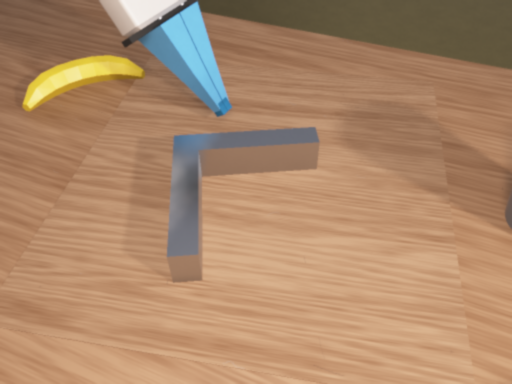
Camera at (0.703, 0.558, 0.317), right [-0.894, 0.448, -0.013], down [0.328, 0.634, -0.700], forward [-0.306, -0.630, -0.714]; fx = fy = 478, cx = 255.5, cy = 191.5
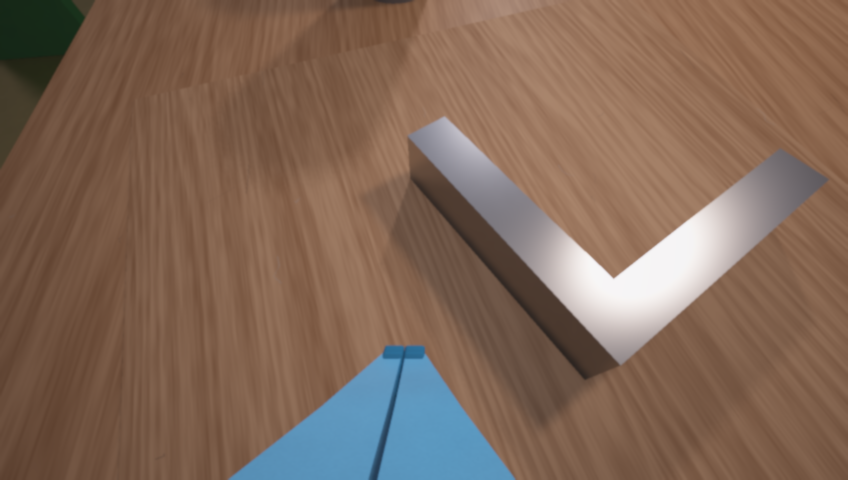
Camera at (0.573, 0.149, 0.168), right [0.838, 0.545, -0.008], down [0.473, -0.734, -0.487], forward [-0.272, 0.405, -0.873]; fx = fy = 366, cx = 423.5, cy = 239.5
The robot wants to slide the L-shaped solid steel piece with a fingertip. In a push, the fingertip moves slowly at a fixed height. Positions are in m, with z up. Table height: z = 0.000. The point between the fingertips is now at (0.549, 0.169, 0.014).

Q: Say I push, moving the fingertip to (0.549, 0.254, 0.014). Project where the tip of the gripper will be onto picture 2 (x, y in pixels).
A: (499, 211)

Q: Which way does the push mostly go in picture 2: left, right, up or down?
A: up

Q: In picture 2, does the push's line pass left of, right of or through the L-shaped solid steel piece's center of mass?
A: Left of it

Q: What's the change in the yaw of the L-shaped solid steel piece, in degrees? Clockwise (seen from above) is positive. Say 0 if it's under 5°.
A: 16

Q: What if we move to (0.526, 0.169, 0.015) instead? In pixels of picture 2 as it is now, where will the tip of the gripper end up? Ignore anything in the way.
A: (358, 327)

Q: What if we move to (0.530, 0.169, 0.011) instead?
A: (368, 335)
